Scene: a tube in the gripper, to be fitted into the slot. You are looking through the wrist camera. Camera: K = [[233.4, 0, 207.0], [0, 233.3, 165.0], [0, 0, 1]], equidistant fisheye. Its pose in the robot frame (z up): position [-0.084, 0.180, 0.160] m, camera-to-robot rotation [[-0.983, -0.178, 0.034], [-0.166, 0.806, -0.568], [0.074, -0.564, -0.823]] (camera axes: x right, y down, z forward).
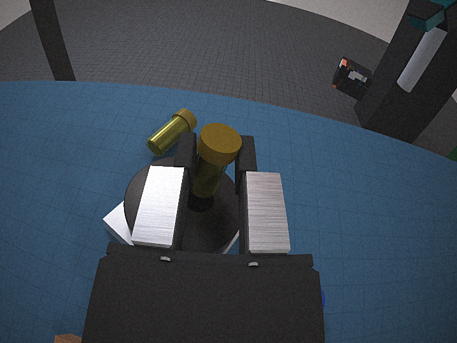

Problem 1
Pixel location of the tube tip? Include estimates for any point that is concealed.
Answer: (202, 186)
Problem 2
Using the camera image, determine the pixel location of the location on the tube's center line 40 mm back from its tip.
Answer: (217, 148)
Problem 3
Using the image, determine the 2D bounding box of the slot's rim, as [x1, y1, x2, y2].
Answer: [183, 186, 214, 212]
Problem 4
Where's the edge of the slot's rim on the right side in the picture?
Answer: (214, 202)
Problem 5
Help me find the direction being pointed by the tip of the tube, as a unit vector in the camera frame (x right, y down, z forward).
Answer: [-0.23, 0.62, 0.75]
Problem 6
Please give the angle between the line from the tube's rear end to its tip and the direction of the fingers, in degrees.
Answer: 89°
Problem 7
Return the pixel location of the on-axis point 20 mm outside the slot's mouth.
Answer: (203, 182)
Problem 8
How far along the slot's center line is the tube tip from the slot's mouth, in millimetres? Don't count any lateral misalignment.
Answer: 2.6 mm
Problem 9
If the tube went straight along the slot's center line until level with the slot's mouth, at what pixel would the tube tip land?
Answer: (201, 188)
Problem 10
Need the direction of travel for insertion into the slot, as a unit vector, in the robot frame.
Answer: [0.06, 0.13, -0.99]
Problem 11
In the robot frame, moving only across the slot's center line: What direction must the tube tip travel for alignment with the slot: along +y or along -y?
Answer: +y
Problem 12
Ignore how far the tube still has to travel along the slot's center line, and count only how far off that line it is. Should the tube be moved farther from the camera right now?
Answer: No
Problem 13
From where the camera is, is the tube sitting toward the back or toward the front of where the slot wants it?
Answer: back
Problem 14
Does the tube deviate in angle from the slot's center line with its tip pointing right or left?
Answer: left
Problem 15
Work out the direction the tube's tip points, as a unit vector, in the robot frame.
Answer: [0.14, 0.11, -0.98]
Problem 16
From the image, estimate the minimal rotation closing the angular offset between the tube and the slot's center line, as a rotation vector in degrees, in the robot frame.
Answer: [1, 5, 1]
